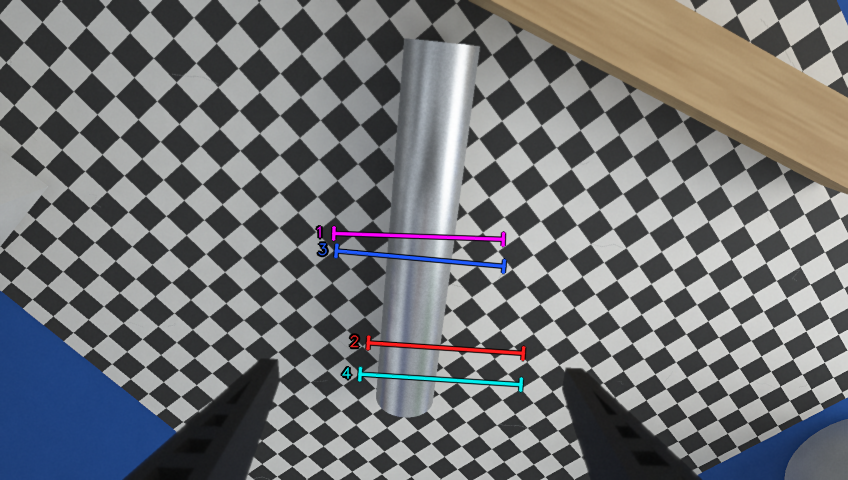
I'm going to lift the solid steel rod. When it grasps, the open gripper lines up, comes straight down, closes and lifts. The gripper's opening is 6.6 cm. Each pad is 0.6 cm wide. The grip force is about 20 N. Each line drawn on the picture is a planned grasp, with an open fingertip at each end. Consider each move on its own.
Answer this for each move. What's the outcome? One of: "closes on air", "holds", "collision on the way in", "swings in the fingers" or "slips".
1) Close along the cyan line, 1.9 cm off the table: slips
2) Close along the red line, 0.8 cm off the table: swings in the fingers
